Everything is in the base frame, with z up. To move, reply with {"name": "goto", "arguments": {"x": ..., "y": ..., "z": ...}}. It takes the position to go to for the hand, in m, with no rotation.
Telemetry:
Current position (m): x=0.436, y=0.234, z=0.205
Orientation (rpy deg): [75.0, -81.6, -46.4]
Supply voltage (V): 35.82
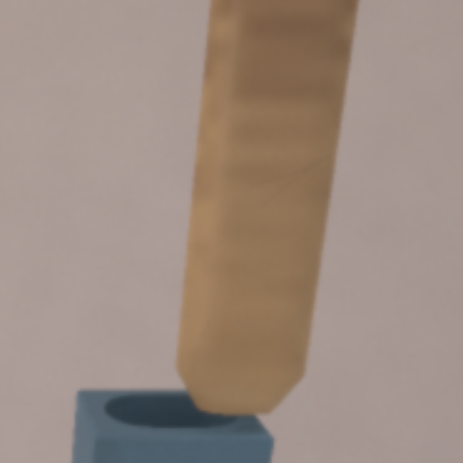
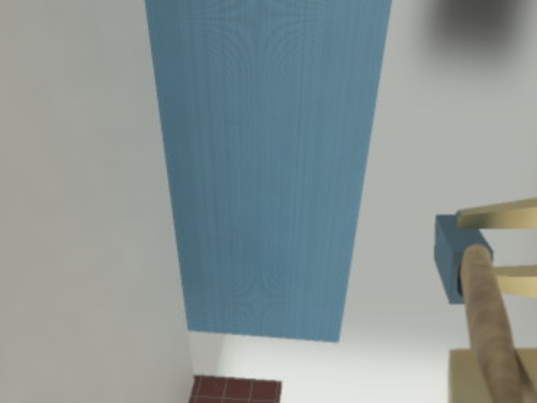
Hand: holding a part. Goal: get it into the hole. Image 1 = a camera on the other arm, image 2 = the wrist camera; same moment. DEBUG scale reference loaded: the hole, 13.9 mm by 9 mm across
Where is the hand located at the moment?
x=0.436, y=0.234, z=0.205
